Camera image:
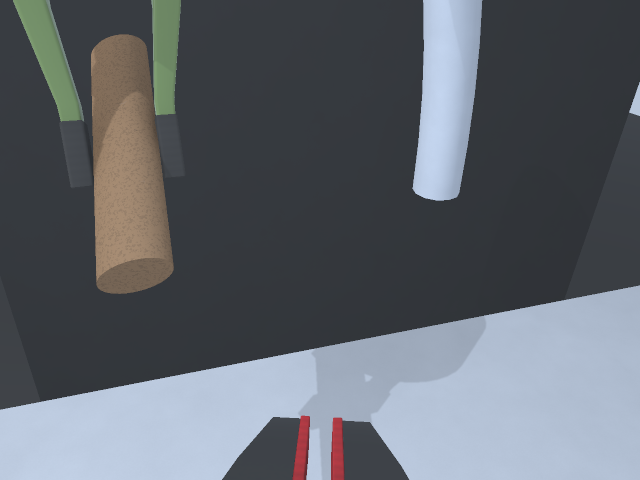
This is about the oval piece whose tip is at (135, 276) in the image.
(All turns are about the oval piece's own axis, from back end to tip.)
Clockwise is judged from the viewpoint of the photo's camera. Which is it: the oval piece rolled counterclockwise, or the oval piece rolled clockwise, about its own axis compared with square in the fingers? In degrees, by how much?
Counterclockwise, 28 degrees

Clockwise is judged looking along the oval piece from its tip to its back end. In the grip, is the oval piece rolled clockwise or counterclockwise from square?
Counterclockwise

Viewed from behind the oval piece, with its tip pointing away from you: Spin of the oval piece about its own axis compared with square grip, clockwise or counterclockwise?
Clockwise
